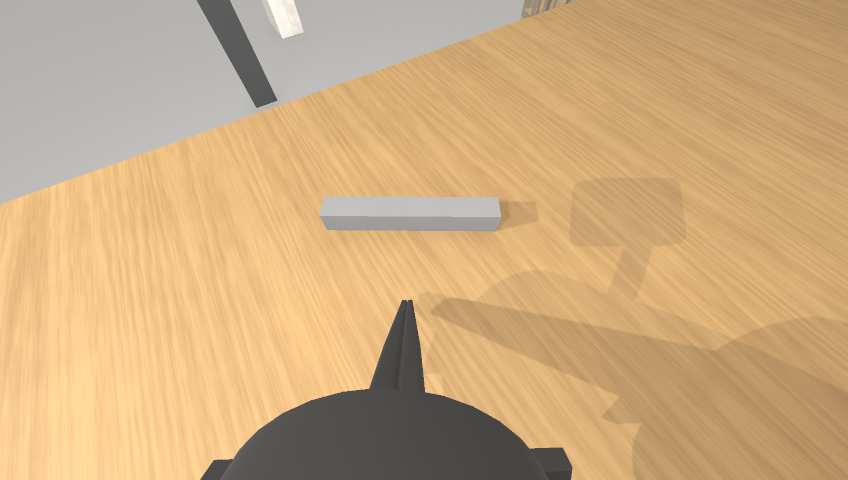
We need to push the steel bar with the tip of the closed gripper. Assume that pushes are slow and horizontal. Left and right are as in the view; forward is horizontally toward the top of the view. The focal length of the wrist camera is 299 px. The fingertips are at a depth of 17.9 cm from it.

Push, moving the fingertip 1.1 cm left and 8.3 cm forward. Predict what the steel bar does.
It slides, and turns clockwise by about 20° (seen from above).
